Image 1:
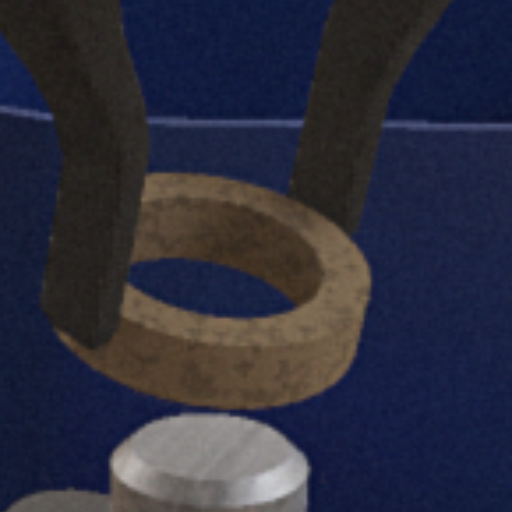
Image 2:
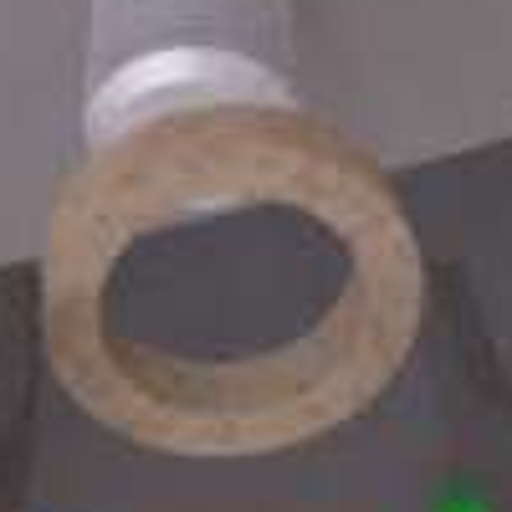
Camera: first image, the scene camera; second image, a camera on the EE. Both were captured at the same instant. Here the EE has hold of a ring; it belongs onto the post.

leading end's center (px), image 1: [200, 318]
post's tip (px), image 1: [210, 446]
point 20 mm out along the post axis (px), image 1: [218, 264]
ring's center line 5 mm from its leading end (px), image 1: [208, 276]
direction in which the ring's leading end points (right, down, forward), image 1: [-0.15, 0.82, 0.55]
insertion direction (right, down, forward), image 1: [-0.02, 0.92, 0.38]
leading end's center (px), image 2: [225, 261]
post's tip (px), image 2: [193, 146]
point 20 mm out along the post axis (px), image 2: [194, 305]
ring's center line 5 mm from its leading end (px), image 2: [230, 294]
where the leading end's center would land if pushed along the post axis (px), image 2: [221, 144]
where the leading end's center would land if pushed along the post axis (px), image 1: [194, 454]
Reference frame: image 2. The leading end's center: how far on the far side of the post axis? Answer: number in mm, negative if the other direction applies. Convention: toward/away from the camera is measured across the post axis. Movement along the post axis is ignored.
0.0
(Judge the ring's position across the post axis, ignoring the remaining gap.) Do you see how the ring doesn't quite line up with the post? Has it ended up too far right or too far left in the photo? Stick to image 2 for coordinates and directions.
It's ended up too far right.
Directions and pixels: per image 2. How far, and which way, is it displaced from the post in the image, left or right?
2.7 mm right
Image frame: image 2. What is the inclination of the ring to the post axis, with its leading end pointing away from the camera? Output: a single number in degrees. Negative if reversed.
13
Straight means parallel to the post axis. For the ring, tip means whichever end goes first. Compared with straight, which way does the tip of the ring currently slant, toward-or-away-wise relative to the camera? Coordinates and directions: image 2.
Away from the camera
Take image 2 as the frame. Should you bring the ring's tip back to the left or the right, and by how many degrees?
The right, 4°
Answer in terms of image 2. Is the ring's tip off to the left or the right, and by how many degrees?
The left, 4°
